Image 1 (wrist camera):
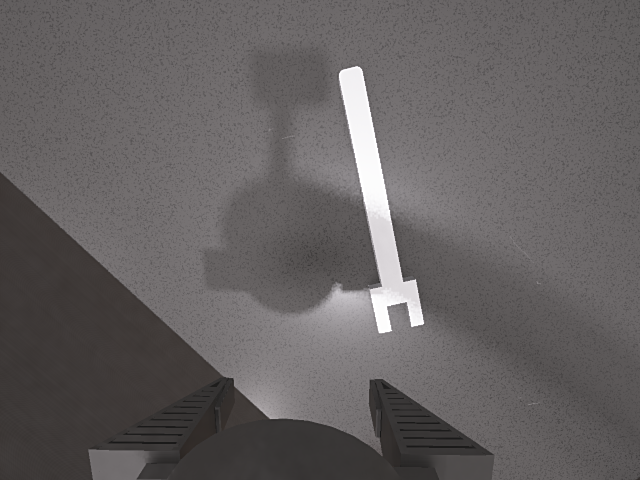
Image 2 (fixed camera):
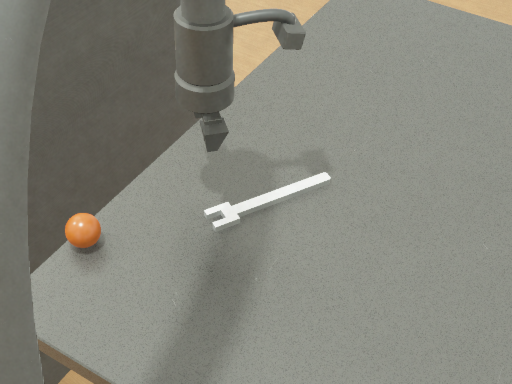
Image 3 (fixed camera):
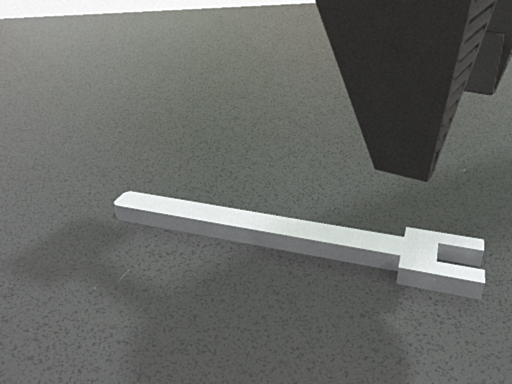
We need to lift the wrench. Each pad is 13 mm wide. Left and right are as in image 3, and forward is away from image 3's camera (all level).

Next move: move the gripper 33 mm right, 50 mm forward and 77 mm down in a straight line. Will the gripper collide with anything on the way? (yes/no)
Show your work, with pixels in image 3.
Path of the gripper's tip: (444, 124) to (458, 246)
Height above the table: 94 mm to 17 mm
Nothing is in the way.
Answer: no
